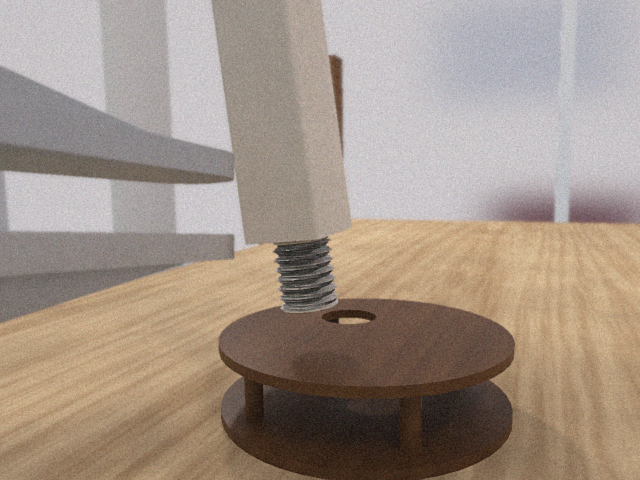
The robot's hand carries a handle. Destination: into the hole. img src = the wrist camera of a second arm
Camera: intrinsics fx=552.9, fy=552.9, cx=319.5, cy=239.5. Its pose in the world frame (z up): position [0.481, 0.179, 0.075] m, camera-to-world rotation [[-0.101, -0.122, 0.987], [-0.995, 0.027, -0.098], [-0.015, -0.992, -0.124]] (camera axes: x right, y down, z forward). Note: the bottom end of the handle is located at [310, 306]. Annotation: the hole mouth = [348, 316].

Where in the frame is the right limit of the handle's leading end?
[336, 303]

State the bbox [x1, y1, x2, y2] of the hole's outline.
[321, 309, 376, 324]

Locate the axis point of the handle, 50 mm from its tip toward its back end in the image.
[284, 119]

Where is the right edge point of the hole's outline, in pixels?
[376, 316]

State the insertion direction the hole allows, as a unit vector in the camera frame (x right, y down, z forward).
[0.01, 0.99, 0.12]

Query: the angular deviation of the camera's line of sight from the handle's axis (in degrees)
77°

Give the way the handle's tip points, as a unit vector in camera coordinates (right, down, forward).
[0.13, 0.98, 0.11]

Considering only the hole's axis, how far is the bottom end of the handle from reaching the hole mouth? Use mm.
10.4 mm

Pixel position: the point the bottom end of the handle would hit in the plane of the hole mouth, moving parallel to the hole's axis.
[310, 343]

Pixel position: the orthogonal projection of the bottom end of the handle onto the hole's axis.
[348, 284]

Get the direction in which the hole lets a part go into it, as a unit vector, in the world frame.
[0.00, 0.00, -1.00]

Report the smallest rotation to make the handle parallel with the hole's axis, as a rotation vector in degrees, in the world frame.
[7, -1, 0]

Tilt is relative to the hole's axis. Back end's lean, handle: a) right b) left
b

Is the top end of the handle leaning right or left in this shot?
Left.

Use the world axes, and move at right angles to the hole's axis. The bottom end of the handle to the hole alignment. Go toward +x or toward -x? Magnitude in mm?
+x, 26.5 mm

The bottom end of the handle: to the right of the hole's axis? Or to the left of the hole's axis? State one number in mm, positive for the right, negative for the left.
-11.3

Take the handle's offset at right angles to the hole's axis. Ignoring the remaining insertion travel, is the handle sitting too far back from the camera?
No.

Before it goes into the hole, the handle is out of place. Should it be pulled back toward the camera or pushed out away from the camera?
Pushed out

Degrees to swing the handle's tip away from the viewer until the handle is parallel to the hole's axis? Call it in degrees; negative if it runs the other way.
0

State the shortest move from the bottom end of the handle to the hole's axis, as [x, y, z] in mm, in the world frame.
[26.5, -14.6, 0.0]
